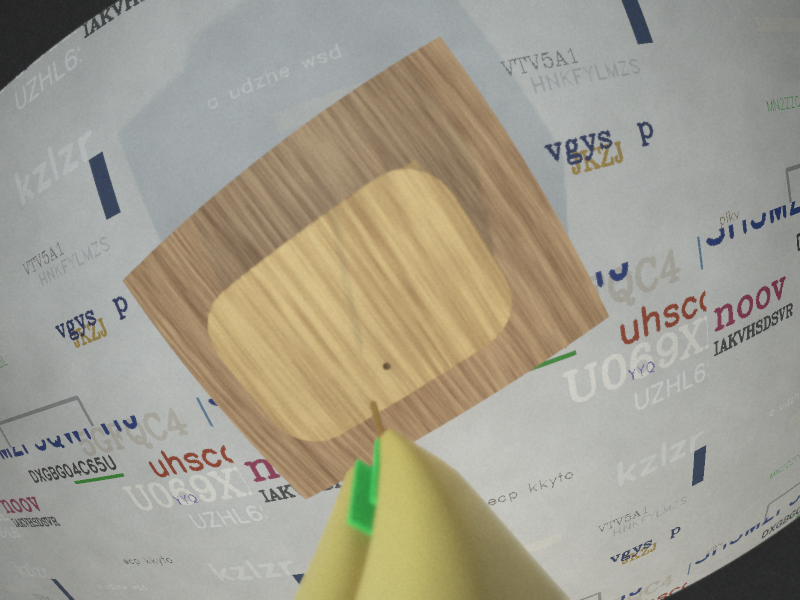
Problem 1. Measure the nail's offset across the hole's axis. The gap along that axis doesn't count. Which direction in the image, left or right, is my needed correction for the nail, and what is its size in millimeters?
Right, 4.0 mm
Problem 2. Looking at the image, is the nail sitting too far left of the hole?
Yes
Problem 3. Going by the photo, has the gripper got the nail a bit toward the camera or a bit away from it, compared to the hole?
A bit away from the camera, 8.5 mm.
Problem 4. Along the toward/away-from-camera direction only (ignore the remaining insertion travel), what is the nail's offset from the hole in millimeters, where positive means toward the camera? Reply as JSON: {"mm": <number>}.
{"mm": -8.5}
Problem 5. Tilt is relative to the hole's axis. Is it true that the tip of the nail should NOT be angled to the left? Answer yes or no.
yes
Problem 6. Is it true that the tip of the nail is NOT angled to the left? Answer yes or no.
no
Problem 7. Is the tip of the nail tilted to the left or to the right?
The tip is tilted to the left.
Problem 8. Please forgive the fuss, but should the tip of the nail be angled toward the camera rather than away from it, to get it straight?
Yes
